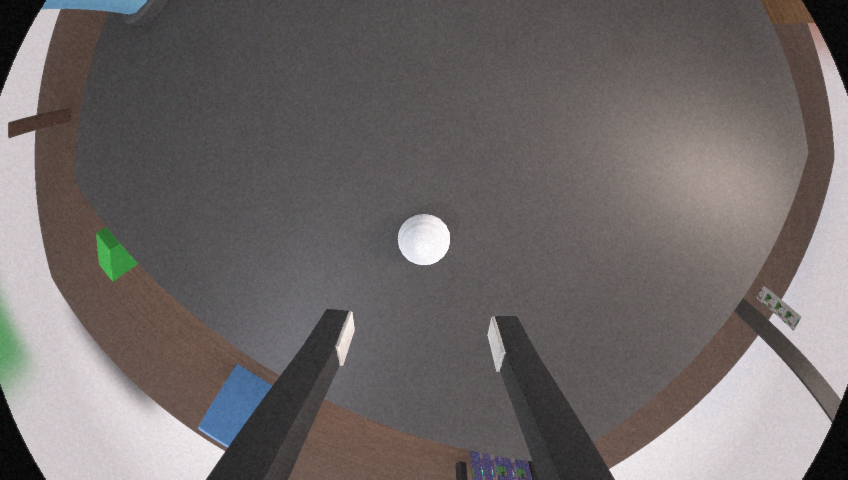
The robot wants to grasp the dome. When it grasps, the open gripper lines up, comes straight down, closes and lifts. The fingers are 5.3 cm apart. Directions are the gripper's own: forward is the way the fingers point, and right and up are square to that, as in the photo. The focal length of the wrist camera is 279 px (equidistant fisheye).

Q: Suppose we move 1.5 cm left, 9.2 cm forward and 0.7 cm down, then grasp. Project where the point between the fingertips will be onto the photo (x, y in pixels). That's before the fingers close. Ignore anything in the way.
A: (402, 243)

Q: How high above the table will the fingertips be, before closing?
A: 1.1 cm

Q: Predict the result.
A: A finger hits the dome on the way in.
